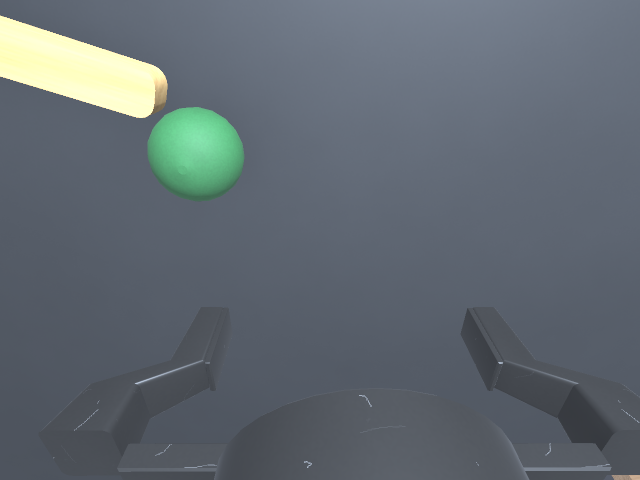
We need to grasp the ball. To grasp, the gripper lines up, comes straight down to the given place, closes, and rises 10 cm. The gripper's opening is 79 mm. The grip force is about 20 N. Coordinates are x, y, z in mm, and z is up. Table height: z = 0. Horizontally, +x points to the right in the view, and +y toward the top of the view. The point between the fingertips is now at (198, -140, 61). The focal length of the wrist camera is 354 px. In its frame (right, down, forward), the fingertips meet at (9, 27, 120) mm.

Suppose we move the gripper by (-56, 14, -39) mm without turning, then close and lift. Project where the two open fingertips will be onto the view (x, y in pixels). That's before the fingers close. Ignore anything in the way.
(111, 231) and (302, 231)

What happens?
The fingers miss it, and close on air.
